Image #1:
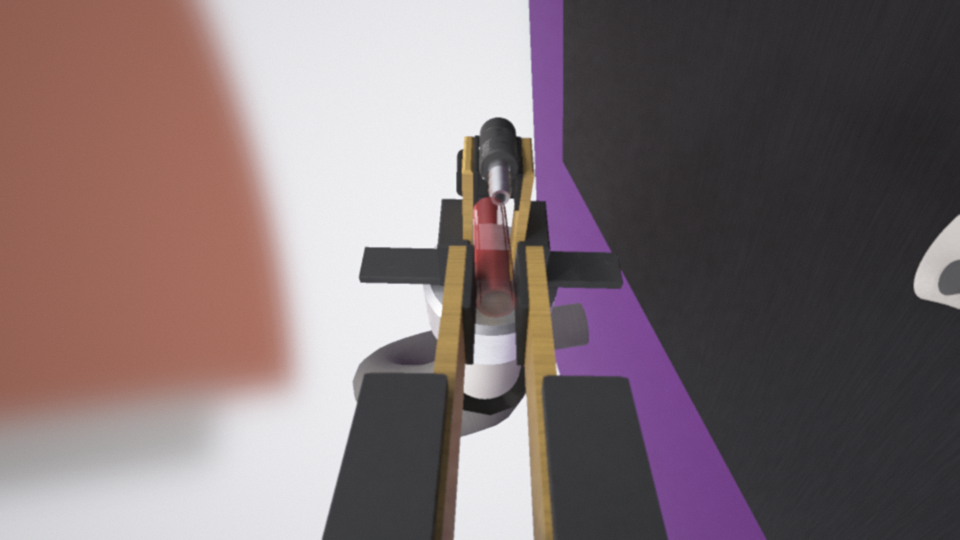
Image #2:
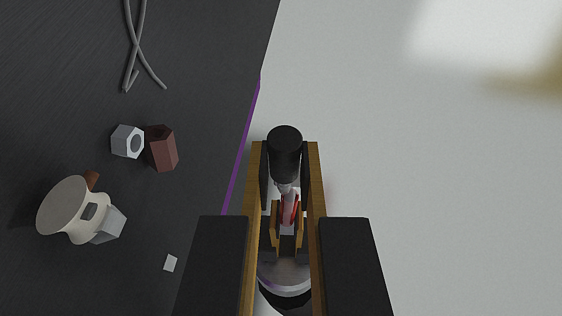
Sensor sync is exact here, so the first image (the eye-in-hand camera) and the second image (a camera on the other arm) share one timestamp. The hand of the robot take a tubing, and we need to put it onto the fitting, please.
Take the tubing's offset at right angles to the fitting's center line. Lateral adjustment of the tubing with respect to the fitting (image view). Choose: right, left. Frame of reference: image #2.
Left

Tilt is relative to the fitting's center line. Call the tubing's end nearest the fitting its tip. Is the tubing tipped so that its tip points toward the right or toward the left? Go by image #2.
Its tip points toward the right.

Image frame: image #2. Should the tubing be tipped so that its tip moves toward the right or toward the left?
Its tip should move toward the left.

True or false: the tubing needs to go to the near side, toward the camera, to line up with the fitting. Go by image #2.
False

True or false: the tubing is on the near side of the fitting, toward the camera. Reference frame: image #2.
True

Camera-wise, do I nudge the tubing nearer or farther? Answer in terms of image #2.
farther
